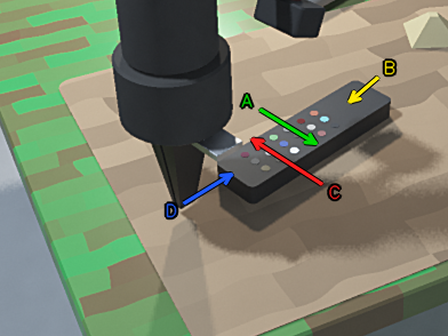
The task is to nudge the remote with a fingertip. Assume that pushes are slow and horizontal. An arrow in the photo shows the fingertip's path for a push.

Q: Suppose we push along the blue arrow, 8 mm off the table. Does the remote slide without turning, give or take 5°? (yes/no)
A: yes
